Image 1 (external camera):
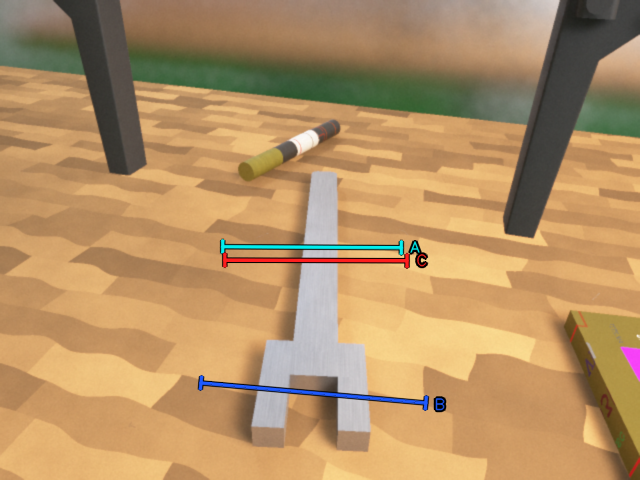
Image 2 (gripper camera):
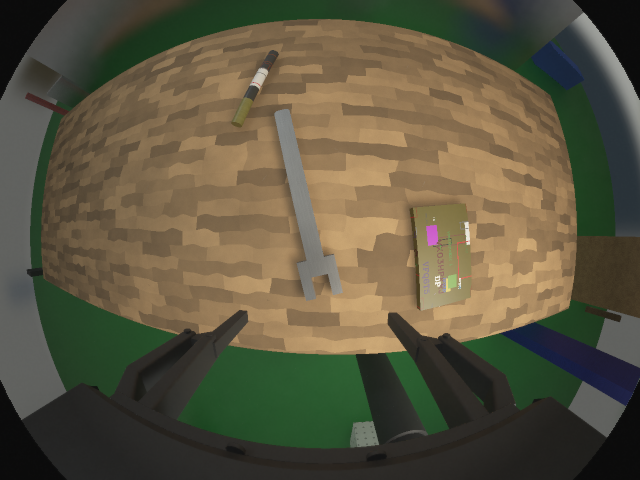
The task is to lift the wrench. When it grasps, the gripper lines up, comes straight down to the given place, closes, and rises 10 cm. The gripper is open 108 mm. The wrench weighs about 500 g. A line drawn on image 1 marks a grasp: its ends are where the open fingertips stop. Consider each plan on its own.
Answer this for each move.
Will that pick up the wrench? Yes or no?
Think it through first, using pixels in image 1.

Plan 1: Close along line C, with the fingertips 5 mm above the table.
Open fingertips: (224, 260) and (407, 260)
Way in: clear.
The fingers overlap it by 7 mm from their tips.
Width at the pads: 20 mm
Once gripped, the pads press on it head-on.
Weight: about 500 g
Center of mass: (319, 272), 14 mm horizontally from the middle of where it's gripped
The pads can hold that.
Answer: Yes

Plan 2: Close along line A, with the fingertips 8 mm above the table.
Open fingertips: (222, 246) and (401, 247)
Way in: clear.
The fingers overlap it by 4 mm from their tips.
Width at the pads: 20 mm
Once gripped, the pads press on it head-on.
Weight: about 500 g
Center of mass: (319, 272), 23 mm horizontally from the middle of where it's gripped
The pads can hold that.
Answer: Yes
